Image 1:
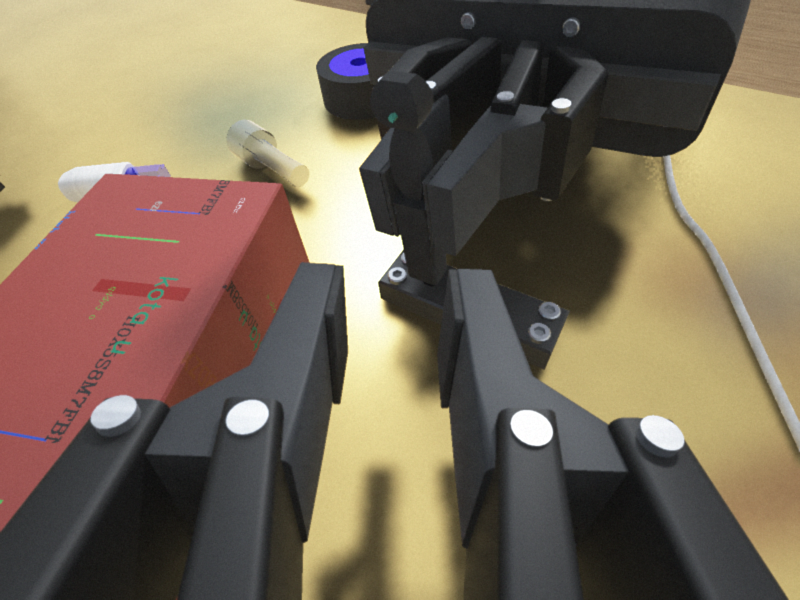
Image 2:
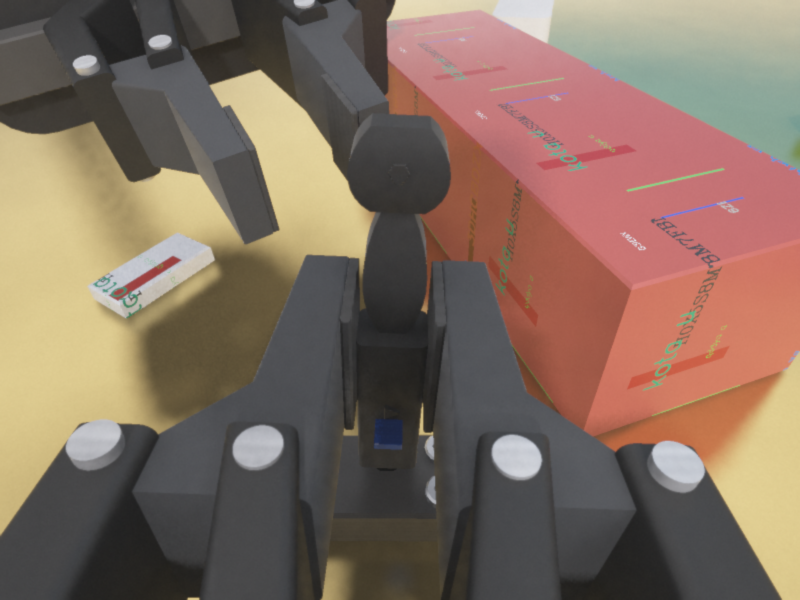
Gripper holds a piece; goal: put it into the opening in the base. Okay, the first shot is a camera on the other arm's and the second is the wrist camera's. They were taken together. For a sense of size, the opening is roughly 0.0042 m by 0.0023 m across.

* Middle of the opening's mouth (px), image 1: (429,282)
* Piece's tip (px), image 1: (429,281)
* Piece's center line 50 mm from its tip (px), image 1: (409,152)
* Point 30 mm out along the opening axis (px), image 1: (427,214)
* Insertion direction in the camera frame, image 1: [0.07, 0.61, 0.79]
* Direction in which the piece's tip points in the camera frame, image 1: [0.15, 0.60, 0.79]
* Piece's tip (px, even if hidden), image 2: (387,463)
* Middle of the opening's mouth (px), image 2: (387,465)
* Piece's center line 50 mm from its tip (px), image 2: (395,252)
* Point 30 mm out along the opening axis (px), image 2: (378,363)
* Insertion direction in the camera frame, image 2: [0.03, 0.75, 0.66]
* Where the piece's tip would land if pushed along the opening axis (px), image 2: (387,465)
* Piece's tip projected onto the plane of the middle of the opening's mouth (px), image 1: (429,282)

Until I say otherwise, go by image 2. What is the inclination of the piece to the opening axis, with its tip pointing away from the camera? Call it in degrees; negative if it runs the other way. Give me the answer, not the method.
-2

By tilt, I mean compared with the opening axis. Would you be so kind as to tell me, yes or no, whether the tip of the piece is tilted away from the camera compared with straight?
No
